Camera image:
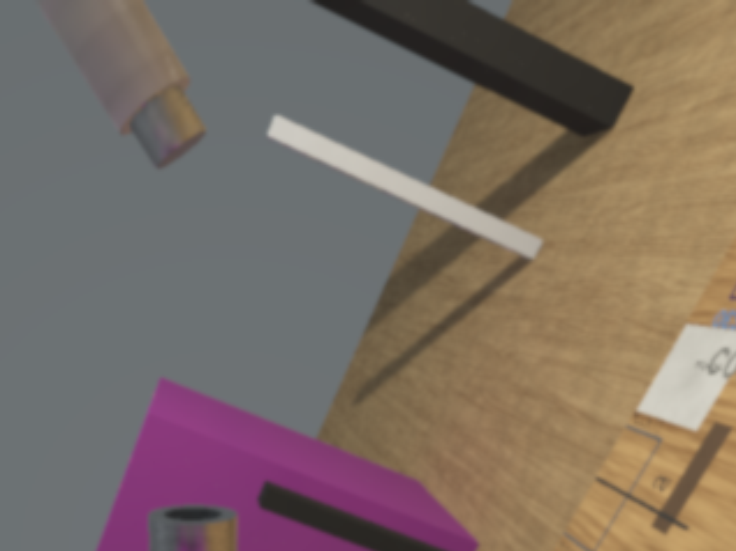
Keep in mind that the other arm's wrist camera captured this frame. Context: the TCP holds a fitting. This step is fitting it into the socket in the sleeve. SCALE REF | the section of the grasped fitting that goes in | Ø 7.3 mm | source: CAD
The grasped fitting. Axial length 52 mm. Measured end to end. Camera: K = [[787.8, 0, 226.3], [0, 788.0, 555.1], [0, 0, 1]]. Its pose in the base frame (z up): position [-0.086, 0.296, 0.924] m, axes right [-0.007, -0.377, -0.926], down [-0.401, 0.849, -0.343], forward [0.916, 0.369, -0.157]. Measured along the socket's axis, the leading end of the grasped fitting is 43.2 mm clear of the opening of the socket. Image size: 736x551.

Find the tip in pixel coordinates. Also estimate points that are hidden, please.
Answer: (181, 150)

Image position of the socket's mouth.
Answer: (192, 514)

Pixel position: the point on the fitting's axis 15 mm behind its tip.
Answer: (104, 26)

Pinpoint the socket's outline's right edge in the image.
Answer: (221, 513)

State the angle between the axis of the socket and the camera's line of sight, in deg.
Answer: 77°

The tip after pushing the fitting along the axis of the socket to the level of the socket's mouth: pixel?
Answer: (186, 512)

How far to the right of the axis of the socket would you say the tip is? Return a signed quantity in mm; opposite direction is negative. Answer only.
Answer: -0.8

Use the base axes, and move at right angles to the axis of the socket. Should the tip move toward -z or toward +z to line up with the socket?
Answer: -z

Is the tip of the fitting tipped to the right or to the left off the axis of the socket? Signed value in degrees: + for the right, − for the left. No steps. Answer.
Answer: 34

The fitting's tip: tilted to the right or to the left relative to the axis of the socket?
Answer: right

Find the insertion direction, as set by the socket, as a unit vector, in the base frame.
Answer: [-0.14, 0.92, -0.37]

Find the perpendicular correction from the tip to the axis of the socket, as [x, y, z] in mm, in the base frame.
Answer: [-1.1, -0.4, -0.7]

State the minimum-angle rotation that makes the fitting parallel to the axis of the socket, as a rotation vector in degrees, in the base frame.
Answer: [34, 5, 0]

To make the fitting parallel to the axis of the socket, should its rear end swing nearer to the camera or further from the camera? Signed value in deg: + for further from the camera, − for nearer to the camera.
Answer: 1

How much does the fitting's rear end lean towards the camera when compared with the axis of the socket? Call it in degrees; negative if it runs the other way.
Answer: 1
